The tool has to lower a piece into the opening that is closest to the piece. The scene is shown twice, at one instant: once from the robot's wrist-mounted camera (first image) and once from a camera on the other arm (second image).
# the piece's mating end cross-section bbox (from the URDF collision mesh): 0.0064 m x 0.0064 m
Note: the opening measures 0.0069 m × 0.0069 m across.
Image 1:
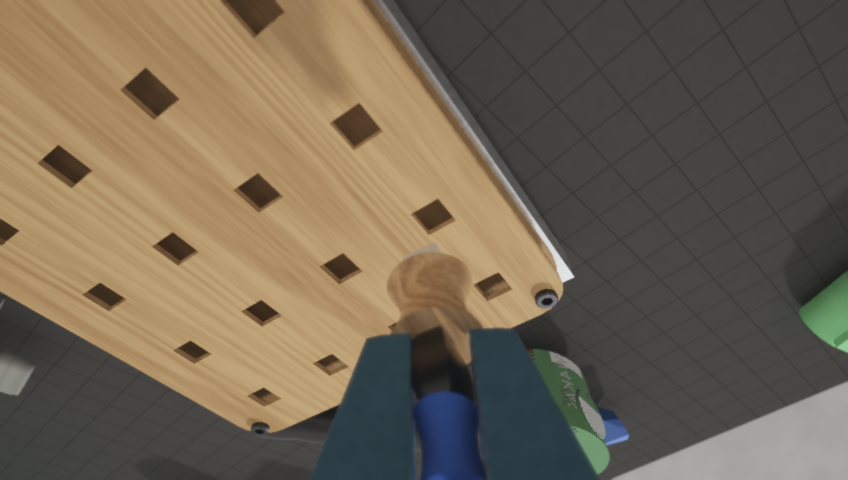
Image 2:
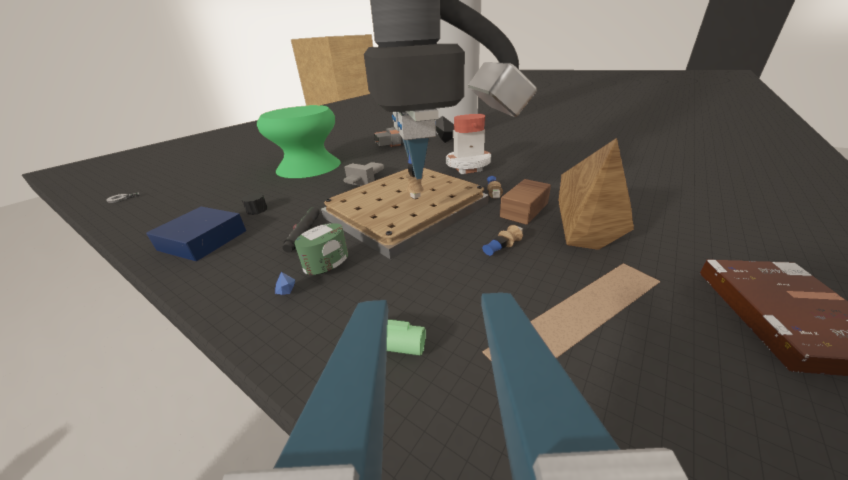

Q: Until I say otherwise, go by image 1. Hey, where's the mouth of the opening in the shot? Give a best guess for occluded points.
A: (433, 217)
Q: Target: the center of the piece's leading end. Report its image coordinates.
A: (426, 260)
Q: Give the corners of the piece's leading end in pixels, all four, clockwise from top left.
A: (402, 255), (435, 241), (450, 265), (418, 278)
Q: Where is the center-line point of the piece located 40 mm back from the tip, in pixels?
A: (453, 475)
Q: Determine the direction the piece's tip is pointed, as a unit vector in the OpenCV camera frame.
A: [-0.08, -0.61, 0.79]
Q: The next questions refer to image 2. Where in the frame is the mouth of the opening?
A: (414, 214)
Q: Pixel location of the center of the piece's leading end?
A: (415, 196)
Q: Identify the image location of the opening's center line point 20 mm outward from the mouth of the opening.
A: (412, 194)
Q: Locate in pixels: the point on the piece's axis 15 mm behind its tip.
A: (414, 180)
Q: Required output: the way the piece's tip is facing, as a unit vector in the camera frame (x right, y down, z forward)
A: [0.02, 0.82, 0.57]
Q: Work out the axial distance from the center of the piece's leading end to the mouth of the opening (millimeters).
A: 16.4 mm
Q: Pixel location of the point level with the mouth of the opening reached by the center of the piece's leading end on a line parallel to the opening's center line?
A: (416, 213)
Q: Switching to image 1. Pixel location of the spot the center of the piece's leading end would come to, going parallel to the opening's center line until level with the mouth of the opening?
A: (424, 207)
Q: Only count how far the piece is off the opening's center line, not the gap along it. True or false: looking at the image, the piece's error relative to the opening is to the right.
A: False
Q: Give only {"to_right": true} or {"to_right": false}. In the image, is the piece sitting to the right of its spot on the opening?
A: {"to_right": false}
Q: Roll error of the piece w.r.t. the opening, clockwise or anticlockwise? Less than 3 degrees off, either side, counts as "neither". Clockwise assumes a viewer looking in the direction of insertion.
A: clockwise
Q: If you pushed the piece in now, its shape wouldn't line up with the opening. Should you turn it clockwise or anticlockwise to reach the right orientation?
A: Turn it anticlockwise.
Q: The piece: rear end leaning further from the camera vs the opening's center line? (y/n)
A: no
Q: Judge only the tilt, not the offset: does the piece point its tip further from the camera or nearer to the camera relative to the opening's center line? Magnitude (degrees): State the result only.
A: further, 2 degrees
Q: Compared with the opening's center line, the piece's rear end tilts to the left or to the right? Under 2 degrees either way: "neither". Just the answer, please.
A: right
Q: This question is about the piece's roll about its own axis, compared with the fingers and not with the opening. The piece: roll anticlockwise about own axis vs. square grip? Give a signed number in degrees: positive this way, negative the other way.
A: 23
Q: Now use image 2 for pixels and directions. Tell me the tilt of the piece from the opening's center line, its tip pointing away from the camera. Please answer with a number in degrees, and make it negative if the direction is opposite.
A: 2
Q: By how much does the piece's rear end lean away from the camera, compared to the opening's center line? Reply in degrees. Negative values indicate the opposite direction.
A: -2
